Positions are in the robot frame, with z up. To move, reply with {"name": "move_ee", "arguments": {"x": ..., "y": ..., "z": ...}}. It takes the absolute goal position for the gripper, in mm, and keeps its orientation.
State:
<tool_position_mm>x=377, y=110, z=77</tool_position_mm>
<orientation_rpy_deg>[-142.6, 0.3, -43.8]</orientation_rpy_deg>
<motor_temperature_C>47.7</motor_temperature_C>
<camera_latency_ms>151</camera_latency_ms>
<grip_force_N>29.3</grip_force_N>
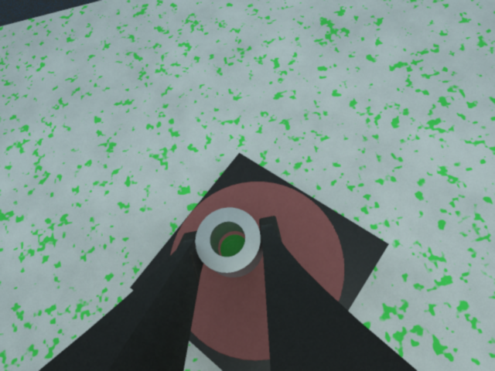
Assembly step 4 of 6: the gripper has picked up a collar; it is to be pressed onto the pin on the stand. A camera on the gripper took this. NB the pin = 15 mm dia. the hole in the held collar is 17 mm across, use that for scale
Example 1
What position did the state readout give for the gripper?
x=377, y=110, z=77
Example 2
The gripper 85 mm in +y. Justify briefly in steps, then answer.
Now at x=377, y=110, z=77
Move by x=0, y=85, z=0
x: 377 + 0 = 377
y: 110 + 85 = 195
z: 77 + 0 = 77
Final answer: {"name": "move_ee", "arguments": {"x": 377, "y": 195, "z": 77}}
